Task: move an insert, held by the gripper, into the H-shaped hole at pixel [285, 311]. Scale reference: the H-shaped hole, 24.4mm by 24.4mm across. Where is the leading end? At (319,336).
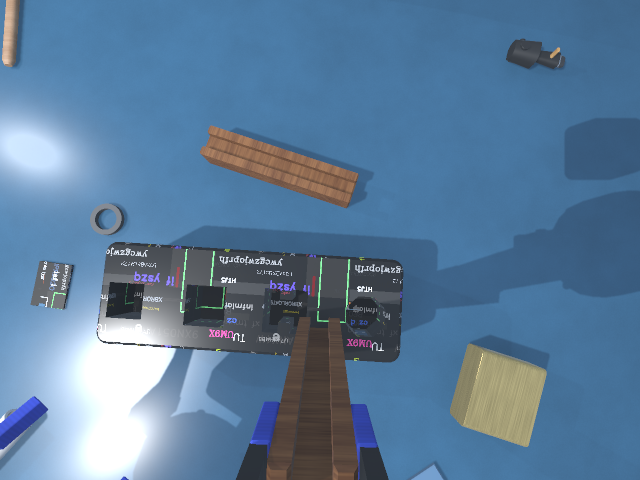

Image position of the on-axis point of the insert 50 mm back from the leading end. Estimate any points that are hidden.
(317,382)

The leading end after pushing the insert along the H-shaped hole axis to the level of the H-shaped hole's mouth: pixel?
(319,334)

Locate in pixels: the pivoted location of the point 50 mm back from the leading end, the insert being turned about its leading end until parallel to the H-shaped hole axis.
(318,358)

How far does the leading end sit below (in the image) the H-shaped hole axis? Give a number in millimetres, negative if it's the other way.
+12.7

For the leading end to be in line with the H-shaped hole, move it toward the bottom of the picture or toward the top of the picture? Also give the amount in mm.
up, 12.7 mm

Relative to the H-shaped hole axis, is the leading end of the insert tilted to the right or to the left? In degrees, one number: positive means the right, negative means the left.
+1

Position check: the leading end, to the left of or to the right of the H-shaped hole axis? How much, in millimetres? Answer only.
right, 19.1 mm

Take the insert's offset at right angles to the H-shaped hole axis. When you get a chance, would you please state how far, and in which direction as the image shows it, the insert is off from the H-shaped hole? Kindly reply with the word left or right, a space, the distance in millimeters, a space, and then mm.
right 19.1 mm

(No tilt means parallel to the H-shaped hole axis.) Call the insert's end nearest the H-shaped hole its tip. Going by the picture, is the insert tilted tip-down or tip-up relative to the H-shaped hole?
tip-up

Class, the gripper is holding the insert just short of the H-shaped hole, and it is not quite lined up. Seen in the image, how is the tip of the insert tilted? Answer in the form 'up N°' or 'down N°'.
up 11°
